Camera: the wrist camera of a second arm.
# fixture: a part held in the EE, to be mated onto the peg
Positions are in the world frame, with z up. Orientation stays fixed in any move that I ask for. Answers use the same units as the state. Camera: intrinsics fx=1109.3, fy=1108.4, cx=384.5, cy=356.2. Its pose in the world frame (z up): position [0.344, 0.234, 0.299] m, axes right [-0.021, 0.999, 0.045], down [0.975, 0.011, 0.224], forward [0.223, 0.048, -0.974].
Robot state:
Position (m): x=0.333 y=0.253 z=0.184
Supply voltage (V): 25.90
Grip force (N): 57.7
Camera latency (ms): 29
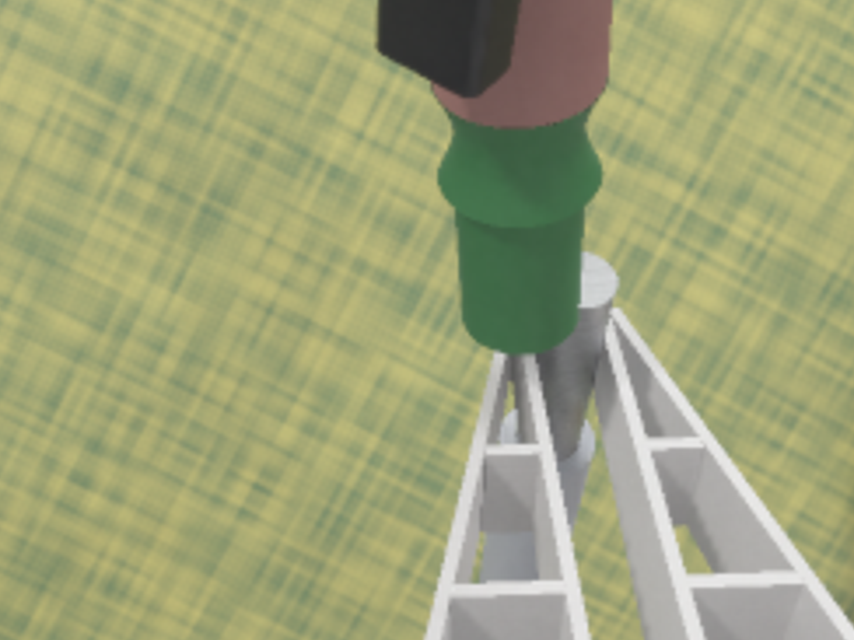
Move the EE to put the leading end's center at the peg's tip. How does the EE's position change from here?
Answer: x=-0.003 y=0.009 z=-0.008
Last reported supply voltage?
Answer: 25.90 V
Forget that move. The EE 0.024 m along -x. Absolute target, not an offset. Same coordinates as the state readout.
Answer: x=0.309 y=0.253 z=0.184
